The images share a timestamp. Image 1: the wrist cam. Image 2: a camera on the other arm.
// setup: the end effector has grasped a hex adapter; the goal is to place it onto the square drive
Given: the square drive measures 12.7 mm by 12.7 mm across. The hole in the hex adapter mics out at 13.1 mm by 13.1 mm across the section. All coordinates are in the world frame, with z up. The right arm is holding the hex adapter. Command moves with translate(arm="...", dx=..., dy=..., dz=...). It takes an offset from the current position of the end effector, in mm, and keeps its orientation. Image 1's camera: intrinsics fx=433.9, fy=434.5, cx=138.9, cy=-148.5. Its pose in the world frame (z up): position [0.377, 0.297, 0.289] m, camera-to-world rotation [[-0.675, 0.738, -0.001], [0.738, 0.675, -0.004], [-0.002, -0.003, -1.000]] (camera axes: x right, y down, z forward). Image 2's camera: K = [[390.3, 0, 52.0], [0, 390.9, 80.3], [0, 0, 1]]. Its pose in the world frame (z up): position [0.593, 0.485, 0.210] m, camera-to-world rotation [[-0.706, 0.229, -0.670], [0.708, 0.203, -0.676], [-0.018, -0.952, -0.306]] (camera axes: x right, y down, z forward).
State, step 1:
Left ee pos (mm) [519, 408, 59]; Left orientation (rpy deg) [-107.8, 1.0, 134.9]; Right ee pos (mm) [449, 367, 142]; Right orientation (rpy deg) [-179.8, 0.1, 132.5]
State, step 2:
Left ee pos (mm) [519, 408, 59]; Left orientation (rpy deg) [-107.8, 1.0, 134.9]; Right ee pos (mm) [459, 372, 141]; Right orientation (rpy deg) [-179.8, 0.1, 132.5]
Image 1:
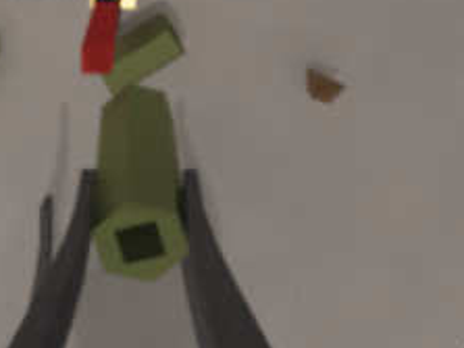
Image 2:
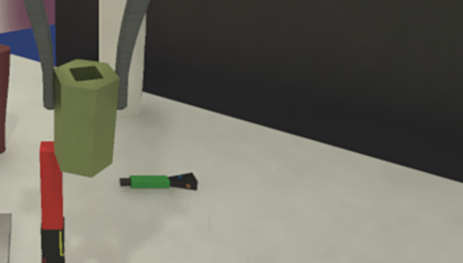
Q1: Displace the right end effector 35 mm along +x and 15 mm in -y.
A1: translate(arm="right", dx=35, dy=-15, dz=0)
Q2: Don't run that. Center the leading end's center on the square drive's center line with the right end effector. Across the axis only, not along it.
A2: translate(arm="right", dx=-4, dy=-27, dz=0)
